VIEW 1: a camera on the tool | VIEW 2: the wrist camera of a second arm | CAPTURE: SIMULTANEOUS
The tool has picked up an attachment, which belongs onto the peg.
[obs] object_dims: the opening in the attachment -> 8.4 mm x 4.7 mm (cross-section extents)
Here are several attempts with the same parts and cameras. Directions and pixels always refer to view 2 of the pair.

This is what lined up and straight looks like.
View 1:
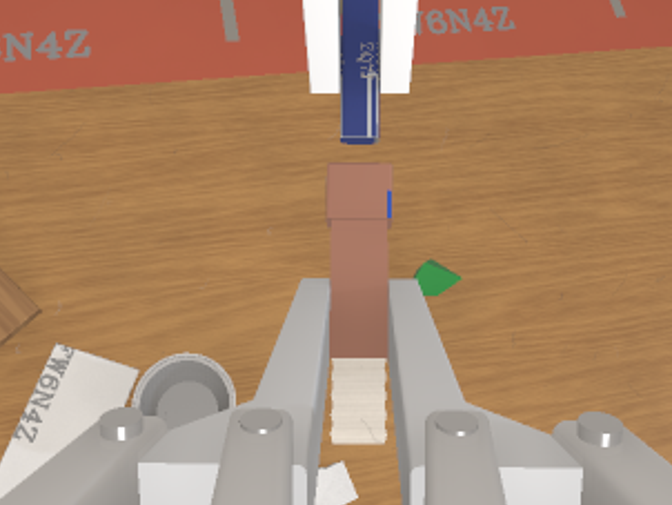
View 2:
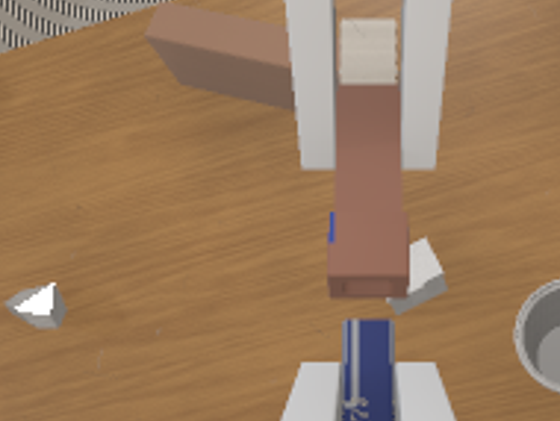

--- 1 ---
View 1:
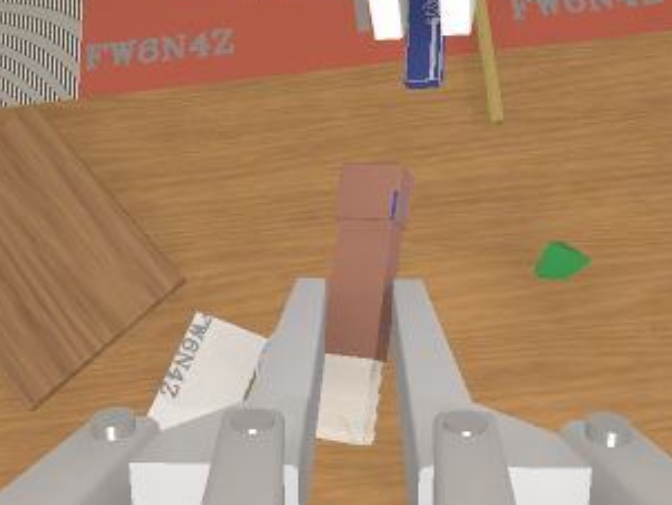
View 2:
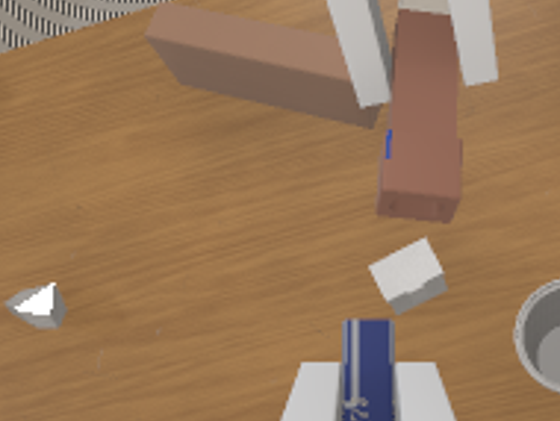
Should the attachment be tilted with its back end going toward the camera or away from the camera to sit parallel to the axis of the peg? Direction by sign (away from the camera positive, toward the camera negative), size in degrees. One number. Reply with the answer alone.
1
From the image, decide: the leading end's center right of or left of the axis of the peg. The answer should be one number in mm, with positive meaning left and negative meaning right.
-7.9
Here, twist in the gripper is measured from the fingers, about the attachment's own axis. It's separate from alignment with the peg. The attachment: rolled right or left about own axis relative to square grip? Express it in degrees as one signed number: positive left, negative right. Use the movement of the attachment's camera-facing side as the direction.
-20
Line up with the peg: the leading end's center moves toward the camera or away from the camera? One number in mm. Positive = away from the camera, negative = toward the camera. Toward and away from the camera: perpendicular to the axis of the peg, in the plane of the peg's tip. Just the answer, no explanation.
1.8
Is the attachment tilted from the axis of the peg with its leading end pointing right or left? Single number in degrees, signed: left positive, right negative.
4
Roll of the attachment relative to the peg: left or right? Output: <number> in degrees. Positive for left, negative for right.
-6
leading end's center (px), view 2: (417, 207)
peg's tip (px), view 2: (368, 324)
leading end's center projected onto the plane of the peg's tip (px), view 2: (420, 319)
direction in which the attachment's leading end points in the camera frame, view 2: [-0.07, 0.91, -0.40]

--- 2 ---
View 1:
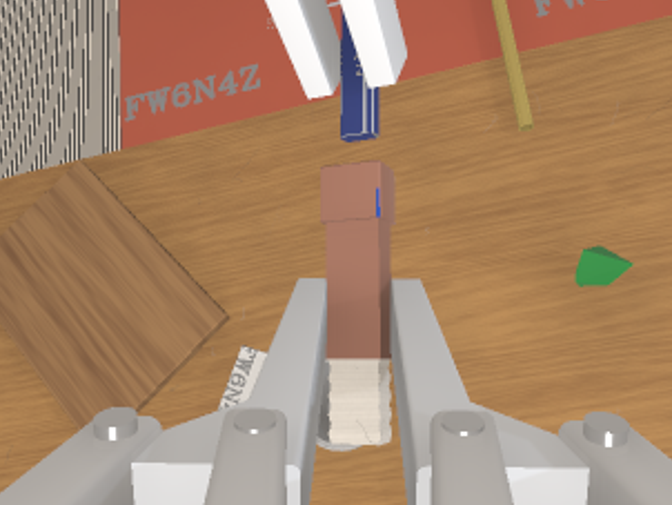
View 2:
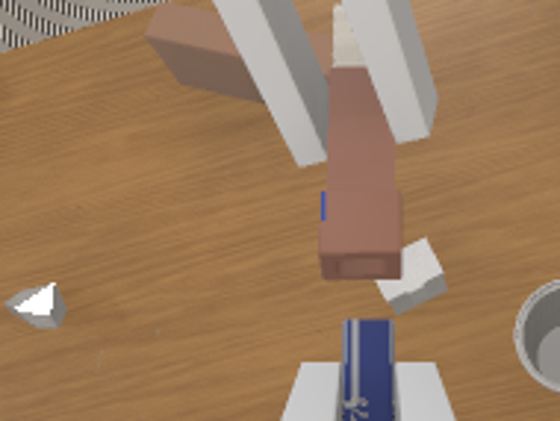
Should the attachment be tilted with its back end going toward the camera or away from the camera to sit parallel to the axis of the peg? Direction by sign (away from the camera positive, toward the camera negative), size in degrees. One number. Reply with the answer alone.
-2
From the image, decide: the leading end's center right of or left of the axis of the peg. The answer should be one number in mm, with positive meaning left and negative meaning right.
1.1
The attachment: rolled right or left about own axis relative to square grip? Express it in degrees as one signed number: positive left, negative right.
-21
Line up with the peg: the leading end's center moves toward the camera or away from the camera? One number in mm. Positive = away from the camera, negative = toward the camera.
3.6
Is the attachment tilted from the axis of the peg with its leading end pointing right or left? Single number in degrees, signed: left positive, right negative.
0
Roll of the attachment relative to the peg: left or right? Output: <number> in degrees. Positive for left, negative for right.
2
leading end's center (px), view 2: (361, 267)
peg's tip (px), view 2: (368, 324)
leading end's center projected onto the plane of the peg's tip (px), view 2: (361, 314)
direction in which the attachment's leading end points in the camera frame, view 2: [0.00, 0.89, -0.46]

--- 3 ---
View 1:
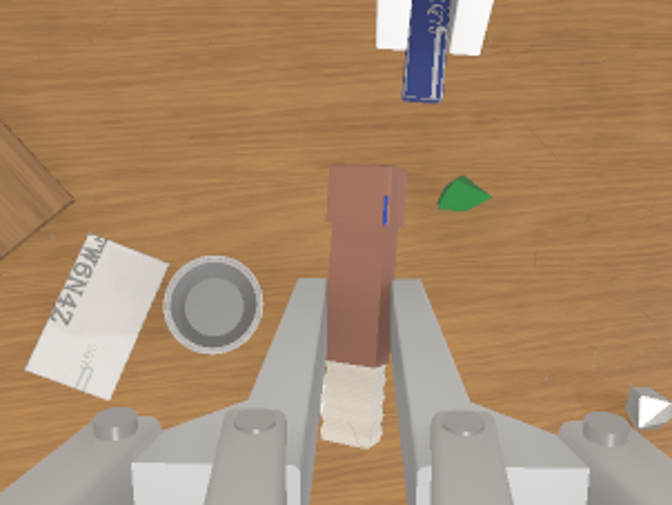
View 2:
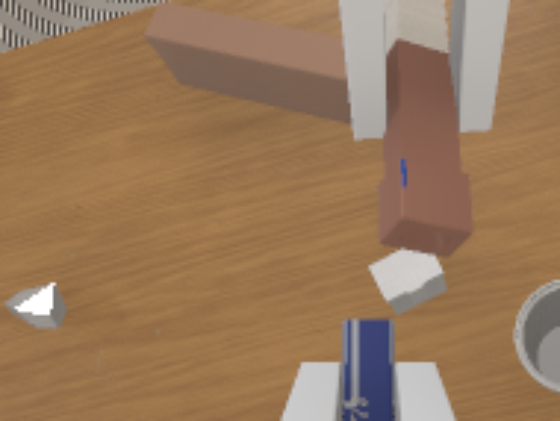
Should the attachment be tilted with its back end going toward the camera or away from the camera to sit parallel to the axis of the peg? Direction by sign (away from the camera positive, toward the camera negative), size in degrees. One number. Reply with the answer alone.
-2
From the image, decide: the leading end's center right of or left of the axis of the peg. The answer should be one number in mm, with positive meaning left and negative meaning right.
-9.2
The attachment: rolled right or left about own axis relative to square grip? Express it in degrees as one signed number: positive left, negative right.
-24
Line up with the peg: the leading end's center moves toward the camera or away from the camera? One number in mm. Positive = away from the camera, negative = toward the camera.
1.3
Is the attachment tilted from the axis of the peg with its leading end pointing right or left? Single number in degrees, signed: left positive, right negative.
-1
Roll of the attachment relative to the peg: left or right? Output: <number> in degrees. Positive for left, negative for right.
-23
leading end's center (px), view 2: (426, 239)
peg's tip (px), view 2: (368, 324)
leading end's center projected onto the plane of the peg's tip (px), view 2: (428, 319)
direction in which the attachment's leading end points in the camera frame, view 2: [0.02, 0.89, -0.45]
